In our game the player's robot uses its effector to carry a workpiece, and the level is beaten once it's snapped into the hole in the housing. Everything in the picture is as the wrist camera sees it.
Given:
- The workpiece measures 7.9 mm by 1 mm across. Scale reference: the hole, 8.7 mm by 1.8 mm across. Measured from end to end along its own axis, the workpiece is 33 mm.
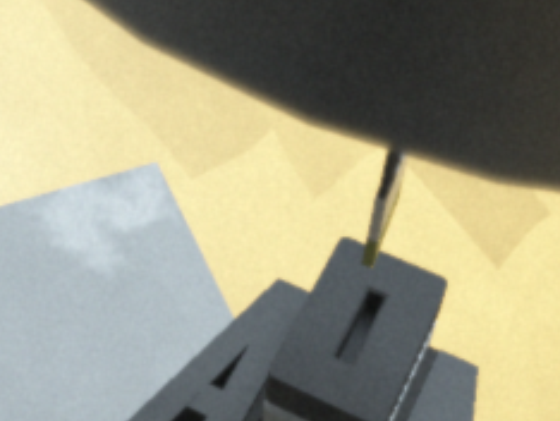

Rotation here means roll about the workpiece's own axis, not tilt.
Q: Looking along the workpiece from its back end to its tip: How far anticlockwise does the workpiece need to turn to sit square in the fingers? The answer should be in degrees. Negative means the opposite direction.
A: 18
